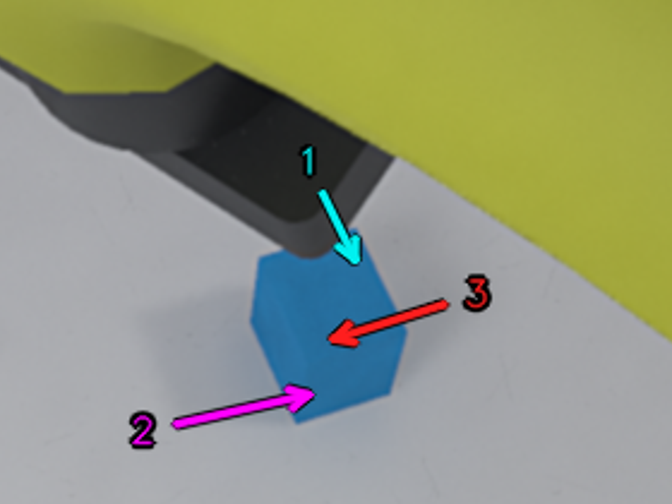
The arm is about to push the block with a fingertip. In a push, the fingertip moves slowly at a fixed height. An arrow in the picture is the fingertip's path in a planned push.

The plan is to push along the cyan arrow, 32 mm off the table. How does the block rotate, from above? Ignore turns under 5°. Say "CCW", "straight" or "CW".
CW
